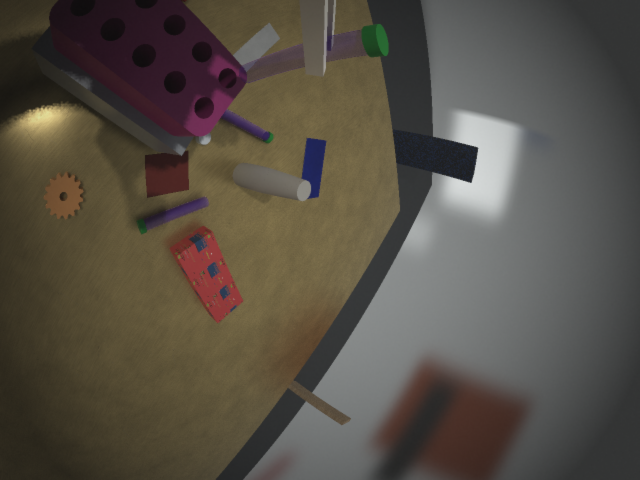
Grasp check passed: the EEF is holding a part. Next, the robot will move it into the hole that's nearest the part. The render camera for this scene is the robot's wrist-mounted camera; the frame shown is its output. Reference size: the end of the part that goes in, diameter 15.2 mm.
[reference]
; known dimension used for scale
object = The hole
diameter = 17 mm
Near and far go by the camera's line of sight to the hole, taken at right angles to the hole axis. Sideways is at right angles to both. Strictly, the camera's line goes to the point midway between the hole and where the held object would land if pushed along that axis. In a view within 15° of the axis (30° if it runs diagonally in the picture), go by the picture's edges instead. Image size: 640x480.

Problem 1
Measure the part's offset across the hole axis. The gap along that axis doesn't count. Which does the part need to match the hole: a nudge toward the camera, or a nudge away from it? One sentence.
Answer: It needs a nudge toward the camera.

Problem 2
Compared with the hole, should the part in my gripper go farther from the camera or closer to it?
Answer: It should go closer to the camera.

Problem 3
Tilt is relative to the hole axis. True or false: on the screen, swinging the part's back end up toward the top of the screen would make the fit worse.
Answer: True

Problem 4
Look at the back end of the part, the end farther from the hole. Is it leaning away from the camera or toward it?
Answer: Away

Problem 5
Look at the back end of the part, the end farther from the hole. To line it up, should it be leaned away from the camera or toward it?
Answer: Toward it
